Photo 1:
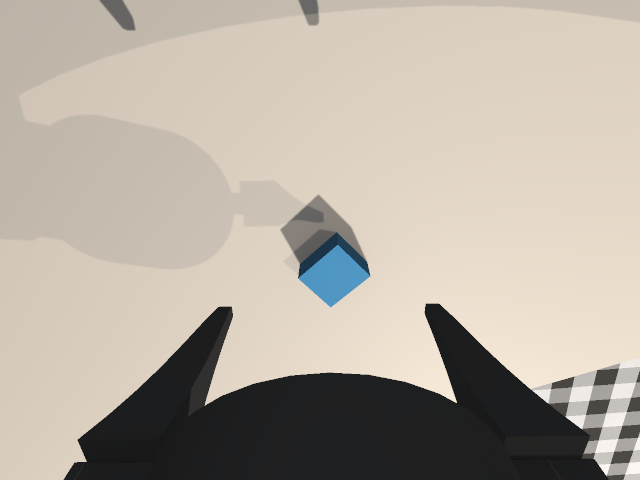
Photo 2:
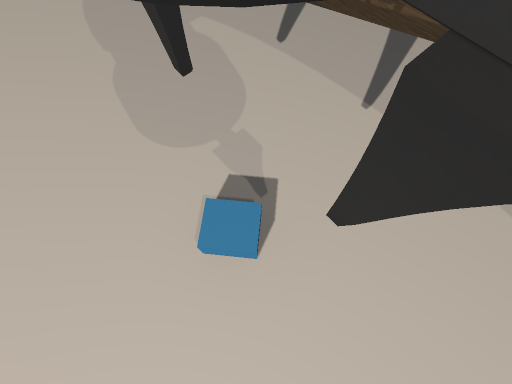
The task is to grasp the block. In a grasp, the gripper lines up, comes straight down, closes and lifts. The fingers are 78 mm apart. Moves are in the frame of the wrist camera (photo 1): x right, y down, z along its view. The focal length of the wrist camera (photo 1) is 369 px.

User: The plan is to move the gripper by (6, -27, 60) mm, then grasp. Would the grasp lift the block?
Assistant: No.

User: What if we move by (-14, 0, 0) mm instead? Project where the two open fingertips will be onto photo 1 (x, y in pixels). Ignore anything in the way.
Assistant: (198, 310) and (390, 308)

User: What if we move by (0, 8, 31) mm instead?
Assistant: (247, 314) and (406, 312)

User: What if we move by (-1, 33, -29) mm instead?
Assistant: (209, 427) and (448, 425)

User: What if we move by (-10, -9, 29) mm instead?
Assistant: (226, 281) and (387, 279)

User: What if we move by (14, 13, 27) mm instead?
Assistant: (273, 327) and (437, 324)

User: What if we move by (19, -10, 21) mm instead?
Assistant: (284, 280) and (454, 277)

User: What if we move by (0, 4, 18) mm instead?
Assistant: (241, 312) and (413, 310)

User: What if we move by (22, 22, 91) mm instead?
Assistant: (298, 317) and (418, 316)
